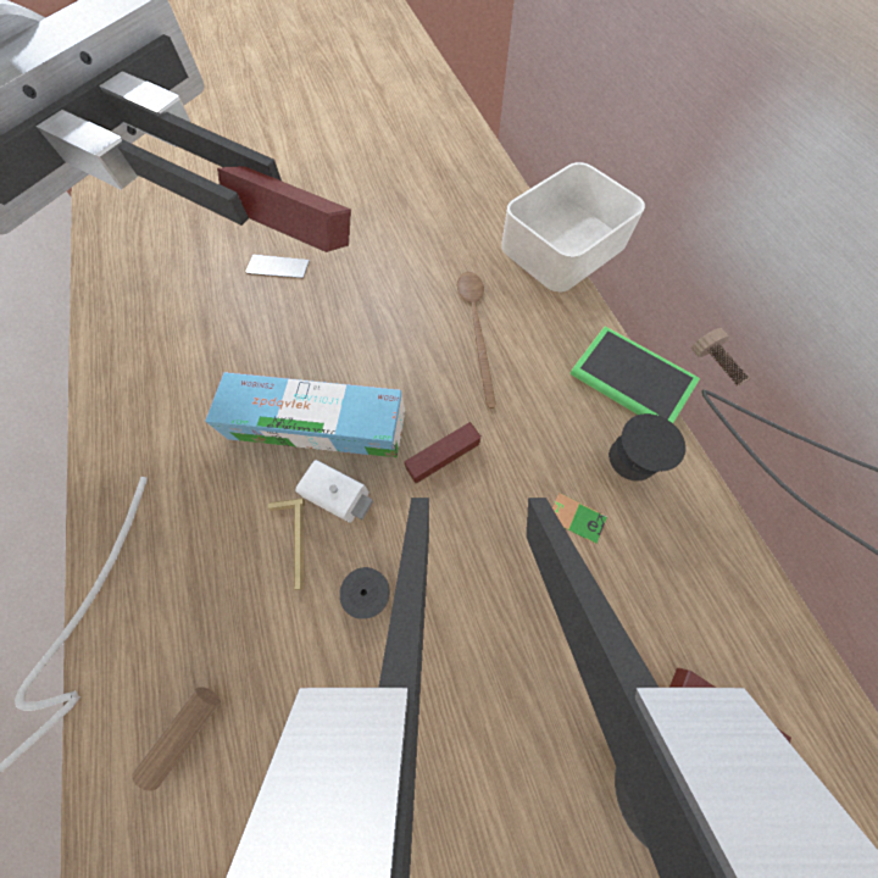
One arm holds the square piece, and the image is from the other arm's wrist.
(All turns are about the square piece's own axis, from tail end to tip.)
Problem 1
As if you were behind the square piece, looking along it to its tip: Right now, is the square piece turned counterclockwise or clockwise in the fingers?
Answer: counterclockwise
